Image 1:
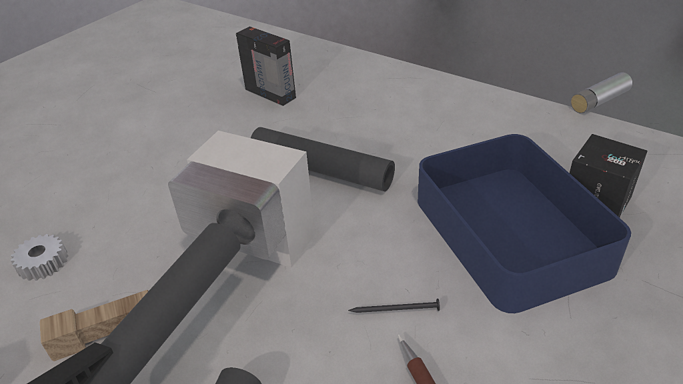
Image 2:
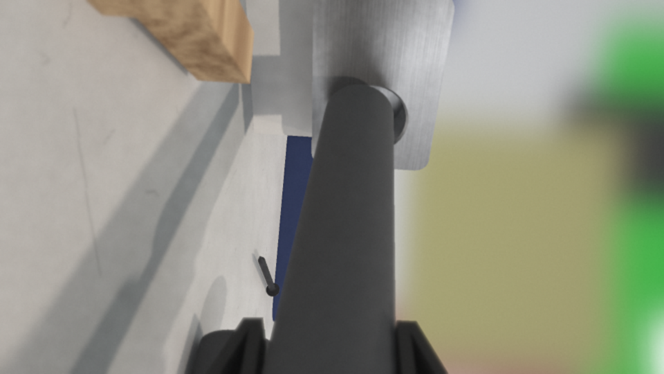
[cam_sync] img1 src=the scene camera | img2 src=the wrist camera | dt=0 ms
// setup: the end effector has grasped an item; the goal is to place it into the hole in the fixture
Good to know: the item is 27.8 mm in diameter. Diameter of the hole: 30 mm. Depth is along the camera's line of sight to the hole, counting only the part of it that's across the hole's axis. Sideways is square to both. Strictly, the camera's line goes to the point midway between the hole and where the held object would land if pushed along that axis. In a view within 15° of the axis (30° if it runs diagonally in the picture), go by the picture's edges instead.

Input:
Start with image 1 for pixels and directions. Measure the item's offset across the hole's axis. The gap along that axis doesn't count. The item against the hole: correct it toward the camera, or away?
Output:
toward the camera

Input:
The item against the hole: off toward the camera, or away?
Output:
away

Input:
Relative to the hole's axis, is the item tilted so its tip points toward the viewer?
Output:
yes

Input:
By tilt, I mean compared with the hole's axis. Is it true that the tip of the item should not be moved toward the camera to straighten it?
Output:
Yes

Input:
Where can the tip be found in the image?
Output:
(223, 238)

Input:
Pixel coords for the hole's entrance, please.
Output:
(235, 227)

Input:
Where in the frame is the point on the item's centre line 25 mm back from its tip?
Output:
(202, 262)

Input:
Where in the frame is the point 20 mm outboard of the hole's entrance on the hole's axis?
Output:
(219, 246)

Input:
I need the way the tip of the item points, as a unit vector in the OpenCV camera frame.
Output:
[0.44, -0.62, 0.66]

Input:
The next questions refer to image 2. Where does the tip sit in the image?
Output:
(358, 116)

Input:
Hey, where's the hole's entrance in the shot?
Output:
(370, 119)

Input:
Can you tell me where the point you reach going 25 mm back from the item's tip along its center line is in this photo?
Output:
(355, 148)

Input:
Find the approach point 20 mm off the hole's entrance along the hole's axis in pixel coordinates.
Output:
(369, 144)

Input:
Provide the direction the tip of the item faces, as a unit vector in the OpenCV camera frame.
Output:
[0.09, -0.57, 0.82]

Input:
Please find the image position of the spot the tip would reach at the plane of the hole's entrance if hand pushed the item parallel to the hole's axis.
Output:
(359, 107)

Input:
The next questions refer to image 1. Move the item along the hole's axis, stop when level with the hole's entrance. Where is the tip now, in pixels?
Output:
(230, 230)

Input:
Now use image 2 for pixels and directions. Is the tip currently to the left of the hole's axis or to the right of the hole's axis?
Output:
left

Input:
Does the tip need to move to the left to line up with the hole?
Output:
no

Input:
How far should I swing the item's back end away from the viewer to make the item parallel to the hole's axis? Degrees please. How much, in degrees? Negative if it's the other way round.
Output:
1.0
